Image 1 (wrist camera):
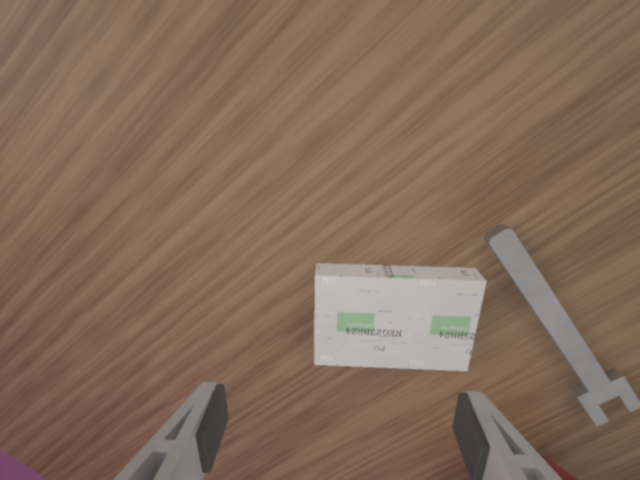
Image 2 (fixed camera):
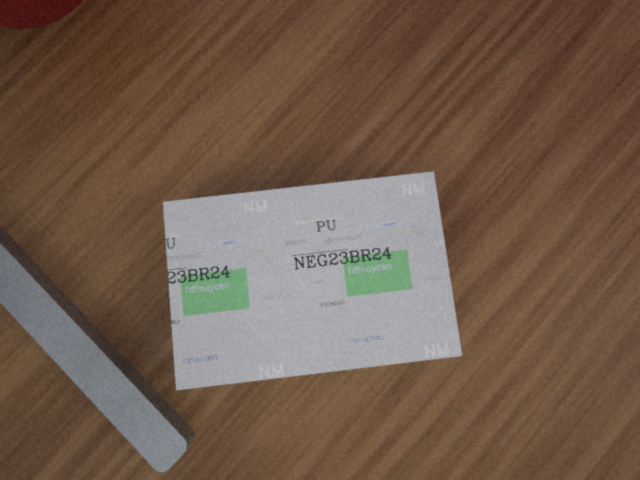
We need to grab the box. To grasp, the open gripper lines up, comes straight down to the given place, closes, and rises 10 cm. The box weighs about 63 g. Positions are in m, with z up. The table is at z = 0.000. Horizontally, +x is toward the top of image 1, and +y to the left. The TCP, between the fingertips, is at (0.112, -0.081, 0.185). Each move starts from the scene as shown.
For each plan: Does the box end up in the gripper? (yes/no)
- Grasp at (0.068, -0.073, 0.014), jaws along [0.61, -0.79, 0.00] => no
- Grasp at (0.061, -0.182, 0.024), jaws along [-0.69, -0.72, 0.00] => no
